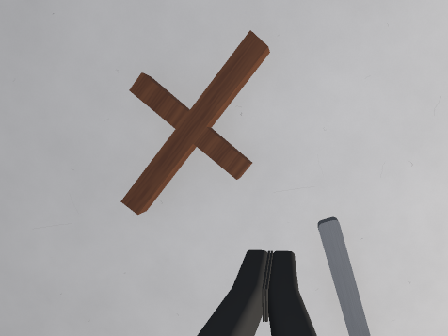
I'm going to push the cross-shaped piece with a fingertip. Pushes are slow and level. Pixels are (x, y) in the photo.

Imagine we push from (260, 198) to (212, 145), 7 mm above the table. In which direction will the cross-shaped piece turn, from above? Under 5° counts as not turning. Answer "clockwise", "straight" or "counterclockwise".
straight
